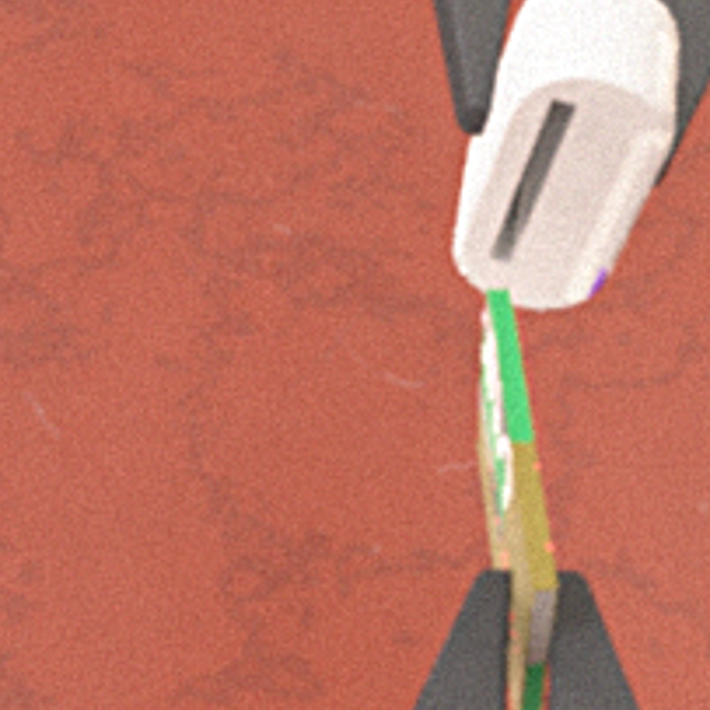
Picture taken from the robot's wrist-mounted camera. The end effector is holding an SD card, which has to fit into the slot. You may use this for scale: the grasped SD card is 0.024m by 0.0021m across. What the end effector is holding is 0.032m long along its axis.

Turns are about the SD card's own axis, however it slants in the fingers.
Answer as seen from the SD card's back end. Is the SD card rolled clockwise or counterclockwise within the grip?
clockwise
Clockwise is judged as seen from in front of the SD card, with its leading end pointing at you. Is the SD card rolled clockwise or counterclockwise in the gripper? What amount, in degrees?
counterclockwise, 2°
